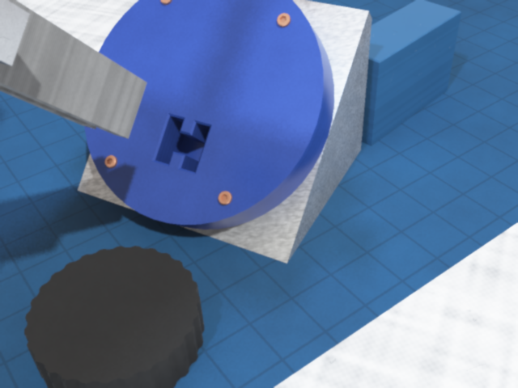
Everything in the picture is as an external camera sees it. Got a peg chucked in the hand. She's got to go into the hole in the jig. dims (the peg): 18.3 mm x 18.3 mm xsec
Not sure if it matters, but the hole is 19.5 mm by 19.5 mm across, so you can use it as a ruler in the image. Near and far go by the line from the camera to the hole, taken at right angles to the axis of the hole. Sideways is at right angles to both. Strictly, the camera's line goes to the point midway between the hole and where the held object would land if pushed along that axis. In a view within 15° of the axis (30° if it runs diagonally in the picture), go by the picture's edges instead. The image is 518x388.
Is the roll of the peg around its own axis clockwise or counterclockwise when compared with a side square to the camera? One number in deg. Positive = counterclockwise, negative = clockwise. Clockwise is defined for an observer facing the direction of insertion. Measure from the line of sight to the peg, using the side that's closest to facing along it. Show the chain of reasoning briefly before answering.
Across its tip, its midline runs from (106, 130) to (123, 79)
Square to the camera, that would run from (102, 129) to (127, 80)
So it's rolled about 10° counterclockwise
=> +10
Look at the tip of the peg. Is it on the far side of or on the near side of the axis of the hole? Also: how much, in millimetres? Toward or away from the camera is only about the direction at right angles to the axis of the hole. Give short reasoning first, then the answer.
Tip at (114, 104), hole at (181, 143)
Gap along the axis ≈ 59.3 mm
Pushed straight in, it lands at (197, 147)
Its miss has a component of 15.8 px to the near side
Scale that way ≈ 2.16 px/mm
Offset = 15.8 / 2.16 = 7.3 mm
=> 7.3 mm to the near side
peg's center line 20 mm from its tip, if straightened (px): (75, 84)
